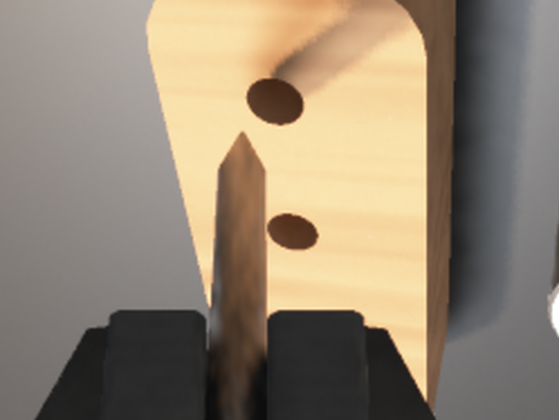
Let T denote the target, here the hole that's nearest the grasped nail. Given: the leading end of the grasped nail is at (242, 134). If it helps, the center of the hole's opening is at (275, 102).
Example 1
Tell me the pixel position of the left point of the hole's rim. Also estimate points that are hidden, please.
(247, 92)
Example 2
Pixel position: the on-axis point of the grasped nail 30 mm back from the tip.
(237, 346)
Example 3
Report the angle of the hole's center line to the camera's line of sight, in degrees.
42 degrees
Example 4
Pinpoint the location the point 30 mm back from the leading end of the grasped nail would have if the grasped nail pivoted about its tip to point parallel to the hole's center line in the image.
(155, 381)
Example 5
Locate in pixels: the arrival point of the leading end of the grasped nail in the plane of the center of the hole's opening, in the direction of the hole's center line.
(249, 113)
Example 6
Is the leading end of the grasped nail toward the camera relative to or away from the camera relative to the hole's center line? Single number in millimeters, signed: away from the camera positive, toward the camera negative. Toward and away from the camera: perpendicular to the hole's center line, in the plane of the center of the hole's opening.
+2.6
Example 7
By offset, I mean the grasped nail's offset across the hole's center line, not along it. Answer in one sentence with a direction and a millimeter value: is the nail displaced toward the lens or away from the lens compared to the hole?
It is displaced 2.6 mm away from the lens.
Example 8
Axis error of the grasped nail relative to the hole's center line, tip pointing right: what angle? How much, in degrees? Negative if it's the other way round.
-10
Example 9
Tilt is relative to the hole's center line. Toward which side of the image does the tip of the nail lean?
Left
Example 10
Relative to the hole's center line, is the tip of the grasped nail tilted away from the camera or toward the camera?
Away
